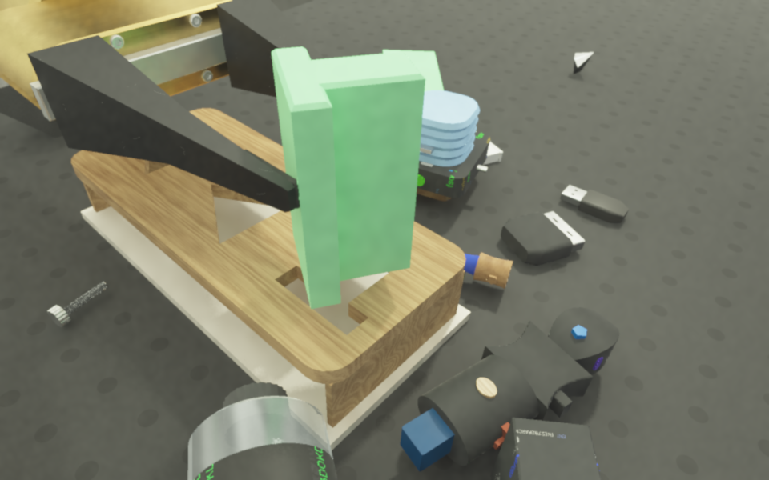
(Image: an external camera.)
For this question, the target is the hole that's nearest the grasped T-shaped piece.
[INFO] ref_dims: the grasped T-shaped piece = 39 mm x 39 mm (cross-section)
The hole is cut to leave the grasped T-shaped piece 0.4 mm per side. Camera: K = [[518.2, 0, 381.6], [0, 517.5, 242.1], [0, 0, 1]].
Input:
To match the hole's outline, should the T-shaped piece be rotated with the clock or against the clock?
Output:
against
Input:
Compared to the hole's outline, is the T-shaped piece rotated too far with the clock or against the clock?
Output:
with
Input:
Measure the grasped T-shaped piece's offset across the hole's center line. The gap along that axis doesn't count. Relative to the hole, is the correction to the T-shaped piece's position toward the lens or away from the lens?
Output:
Away from the lens
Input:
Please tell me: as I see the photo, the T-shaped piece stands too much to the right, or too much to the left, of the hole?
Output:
Too much to the right
